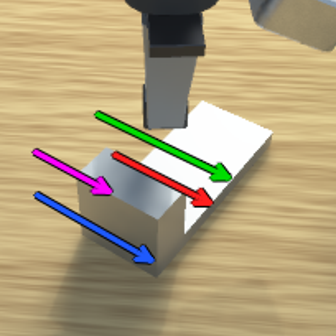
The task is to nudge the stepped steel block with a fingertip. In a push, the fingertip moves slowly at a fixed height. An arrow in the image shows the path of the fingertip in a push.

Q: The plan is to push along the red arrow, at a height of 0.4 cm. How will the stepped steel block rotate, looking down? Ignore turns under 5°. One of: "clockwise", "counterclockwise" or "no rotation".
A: clockwise
